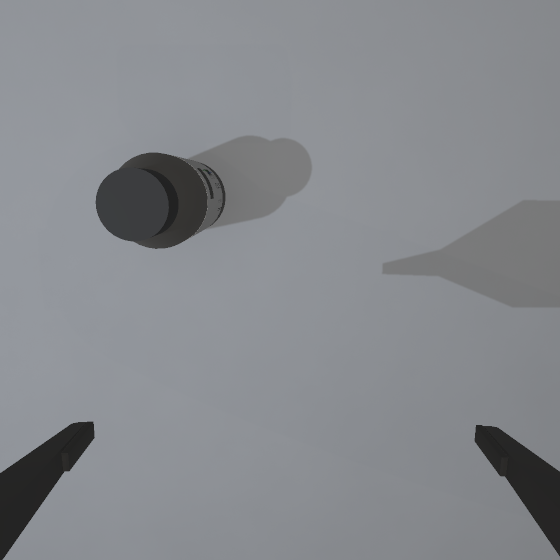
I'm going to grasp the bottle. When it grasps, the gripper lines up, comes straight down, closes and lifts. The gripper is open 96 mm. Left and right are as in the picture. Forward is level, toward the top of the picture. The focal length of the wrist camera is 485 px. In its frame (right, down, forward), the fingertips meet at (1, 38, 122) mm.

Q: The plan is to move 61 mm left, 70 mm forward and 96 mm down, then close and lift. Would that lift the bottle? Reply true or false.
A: false

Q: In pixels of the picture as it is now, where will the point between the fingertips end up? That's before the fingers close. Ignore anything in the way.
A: (139, 161)

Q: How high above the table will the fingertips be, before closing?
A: 94 mm

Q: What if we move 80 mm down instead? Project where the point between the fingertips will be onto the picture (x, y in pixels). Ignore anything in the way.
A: (284, 334)

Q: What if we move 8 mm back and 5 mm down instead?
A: (283, 447)
